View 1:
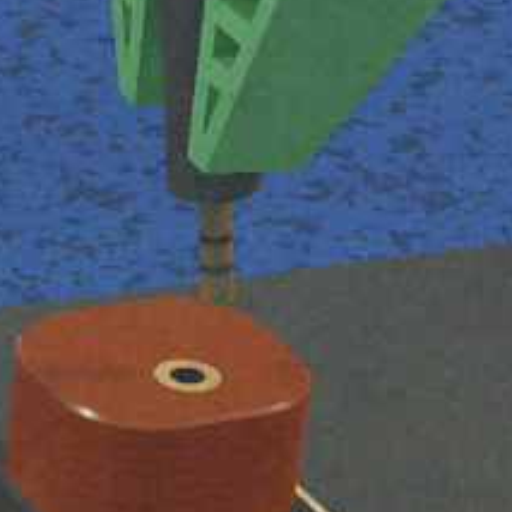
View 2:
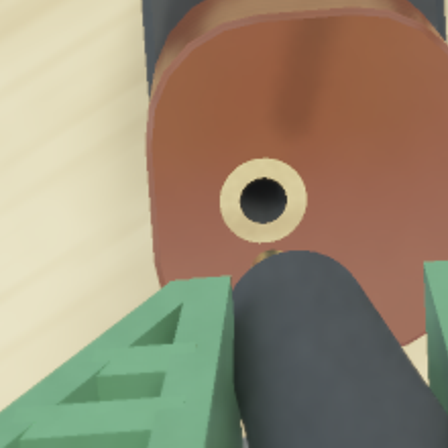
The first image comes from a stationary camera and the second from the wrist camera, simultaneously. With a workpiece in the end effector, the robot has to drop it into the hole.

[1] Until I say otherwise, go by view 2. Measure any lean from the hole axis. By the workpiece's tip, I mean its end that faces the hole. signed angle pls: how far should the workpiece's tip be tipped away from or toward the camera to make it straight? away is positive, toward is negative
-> -7°
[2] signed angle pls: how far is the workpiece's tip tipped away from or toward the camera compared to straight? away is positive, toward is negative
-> +7°
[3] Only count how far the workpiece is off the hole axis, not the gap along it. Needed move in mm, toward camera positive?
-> 2.7 mm
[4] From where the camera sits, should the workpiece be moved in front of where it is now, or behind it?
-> in front
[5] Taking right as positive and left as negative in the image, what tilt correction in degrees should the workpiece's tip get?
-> 5°
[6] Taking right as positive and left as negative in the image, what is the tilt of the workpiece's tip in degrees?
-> -5°
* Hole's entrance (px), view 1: (187, 375)
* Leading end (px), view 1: (217, 302)
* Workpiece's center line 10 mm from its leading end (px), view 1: (215, 218)
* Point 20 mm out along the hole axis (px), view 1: (209, 210)
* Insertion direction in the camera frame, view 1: [-0.03, 0.85, 0.52]
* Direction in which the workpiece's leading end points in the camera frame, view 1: [0.11, 0.86, 0.49]
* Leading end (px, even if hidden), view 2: (271, 271)
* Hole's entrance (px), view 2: (263, 200)
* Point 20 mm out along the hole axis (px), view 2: (275, 299)
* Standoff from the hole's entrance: 8.5 mm
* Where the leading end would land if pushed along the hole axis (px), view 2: (266, 231)
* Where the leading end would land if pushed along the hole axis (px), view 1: (208, 371)
